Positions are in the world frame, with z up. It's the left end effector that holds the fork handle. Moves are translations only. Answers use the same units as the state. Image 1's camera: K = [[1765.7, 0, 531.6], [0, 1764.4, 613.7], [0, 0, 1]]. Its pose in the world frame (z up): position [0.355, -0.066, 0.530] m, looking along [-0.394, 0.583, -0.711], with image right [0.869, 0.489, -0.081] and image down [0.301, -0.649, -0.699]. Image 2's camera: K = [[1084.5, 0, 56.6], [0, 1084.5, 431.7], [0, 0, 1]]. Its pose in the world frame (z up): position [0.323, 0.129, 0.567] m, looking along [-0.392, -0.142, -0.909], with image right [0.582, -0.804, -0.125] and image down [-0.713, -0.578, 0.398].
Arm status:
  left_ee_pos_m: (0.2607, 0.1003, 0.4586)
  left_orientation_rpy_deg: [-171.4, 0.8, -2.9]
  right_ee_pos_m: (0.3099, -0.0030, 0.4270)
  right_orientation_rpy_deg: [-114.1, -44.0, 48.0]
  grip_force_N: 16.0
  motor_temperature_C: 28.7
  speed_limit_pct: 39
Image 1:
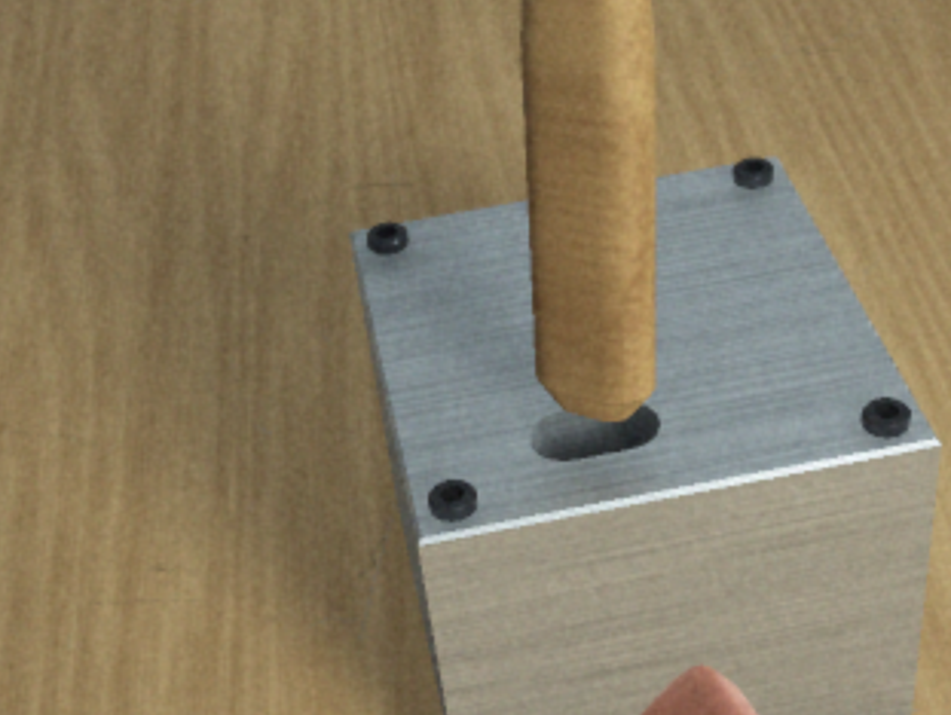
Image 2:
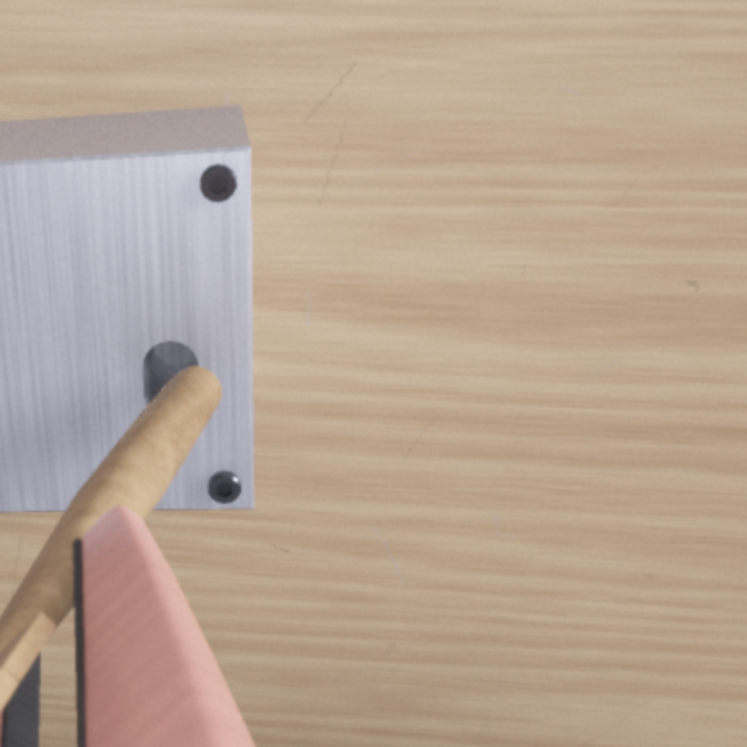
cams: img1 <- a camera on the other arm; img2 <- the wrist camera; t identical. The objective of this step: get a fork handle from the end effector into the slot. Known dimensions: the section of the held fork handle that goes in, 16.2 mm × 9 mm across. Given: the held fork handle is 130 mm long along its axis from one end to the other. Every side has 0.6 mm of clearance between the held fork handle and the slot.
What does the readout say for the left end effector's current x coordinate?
0.2607 m
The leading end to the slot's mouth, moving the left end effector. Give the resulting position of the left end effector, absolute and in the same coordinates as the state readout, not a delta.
(0.2588, 0.1026, 0.4525)
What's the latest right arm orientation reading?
[-114.1, -44.0, 48.0]
